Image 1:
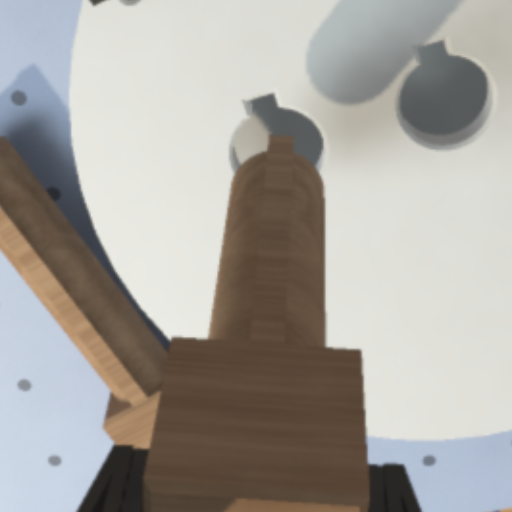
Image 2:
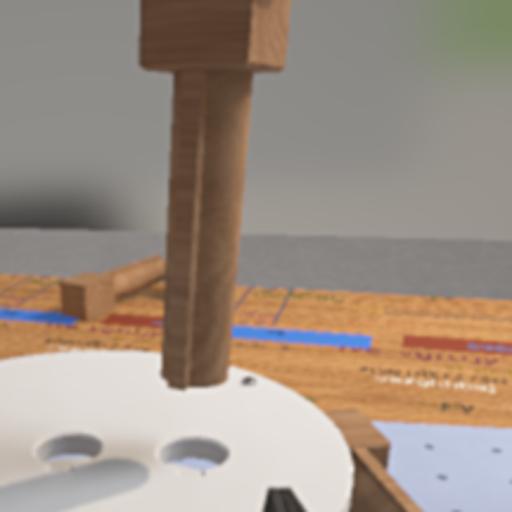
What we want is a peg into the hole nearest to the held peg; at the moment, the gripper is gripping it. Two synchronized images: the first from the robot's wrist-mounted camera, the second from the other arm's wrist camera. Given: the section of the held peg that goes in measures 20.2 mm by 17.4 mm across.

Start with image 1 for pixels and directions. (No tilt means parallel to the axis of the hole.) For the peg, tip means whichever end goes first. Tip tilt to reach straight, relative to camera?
3° away from the camera.

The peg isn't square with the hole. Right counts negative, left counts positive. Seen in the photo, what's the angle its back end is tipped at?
2°

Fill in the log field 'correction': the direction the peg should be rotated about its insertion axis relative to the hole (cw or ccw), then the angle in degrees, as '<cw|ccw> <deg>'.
ccw 22

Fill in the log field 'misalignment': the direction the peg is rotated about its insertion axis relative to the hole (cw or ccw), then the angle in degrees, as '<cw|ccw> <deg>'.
cw 22

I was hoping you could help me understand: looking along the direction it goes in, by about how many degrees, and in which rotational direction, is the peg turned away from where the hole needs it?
22° clockwise
